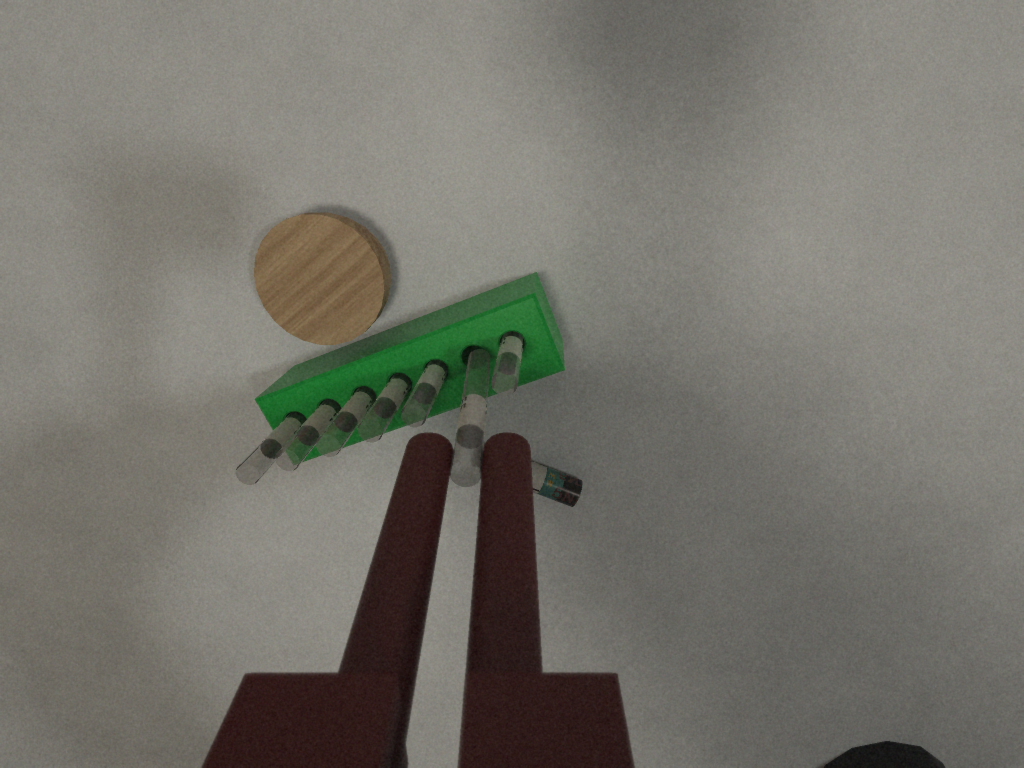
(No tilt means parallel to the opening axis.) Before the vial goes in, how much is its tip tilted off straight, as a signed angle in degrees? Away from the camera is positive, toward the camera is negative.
-4°
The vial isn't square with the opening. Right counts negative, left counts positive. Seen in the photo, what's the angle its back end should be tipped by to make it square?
5°
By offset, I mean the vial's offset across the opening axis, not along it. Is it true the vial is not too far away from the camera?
Yes
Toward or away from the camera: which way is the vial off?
Toward the camera
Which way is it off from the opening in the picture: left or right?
Right
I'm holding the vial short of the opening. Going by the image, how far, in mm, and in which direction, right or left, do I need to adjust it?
2.3 mm, left
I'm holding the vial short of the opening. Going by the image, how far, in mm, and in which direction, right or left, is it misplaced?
2.3 mm, right
